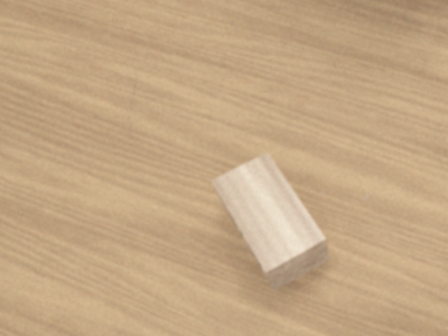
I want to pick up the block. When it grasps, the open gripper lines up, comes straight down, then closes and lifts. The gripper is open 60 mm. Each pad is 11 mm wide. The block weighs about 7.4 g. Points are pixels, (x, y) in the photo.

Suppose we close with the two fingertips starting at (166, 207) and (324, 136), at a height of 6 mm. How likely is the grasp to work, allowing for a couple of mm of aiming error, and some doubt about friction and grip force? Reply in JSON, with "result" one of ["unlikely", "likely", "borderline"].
{"result": "borderline"}
